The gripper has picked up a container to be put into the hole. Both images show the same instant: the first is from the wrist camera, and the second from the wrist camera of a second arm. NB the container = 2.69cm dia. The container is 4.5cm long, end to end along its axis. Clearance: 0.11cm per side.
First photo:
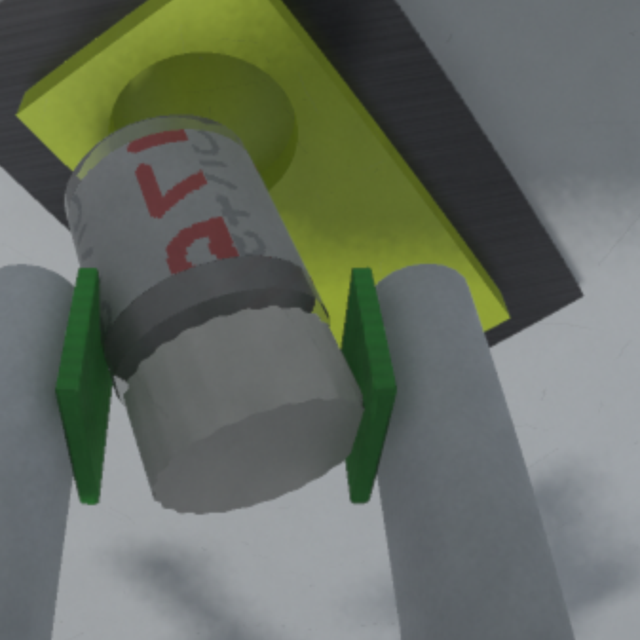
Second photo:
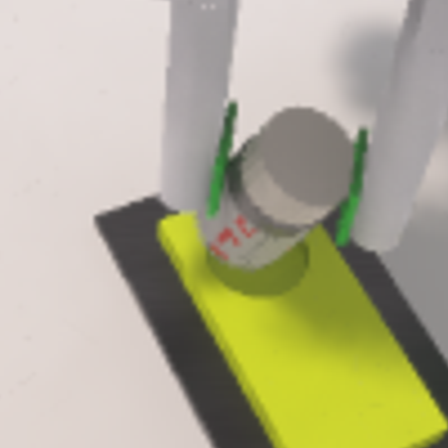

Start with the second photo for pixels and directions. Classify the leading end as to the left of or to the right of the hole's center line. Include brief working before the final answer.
Leading end at (238, 225), hole at (257, 253)
Gap along the axis ≈ 11.0 mm
Pushed straight in, it lands at (234, 248)
Its miss has a component of 24.1 px to the left
Scale that way ≈ 3.62 px/mm
Offset = 24.1 / 3.62 = 6.7 mm
Answer: Left
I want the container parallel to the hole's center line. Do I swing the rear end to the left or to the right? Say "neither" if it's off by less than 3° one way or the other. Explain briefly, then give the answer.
Leading end at (238, 225)
30 mm back along its center line: (283, 181)
If it were straight, that would be at (250, 153)
The difference has a component of 37.5 px to the right
At about 4.08 px/mm, that's 37.5 / 4.08 = 9.2 mm
Its rear end leans asin(9.2 / 30) = 18° that way, so its leading end points to the left
Answer: Left
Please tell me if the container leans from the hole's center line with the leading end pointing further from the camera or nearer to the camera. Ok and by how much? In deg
Further, 10°
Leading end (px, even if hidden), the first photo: (155, 179)
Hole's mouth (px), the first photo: (203, 137)
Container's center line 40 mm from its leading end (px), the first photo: (248, 420)
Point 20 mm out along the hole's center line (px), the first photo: (201, 218)
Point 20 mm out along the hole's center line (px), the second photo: (266, 209)
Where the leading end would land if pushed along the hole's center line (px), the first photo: (159, 137)
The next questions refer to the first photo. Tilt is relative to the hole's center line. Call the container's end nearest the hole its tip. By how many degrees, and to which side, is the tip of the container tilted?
19° to the left
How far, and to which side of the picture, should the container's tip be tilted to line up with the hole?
19° to the right
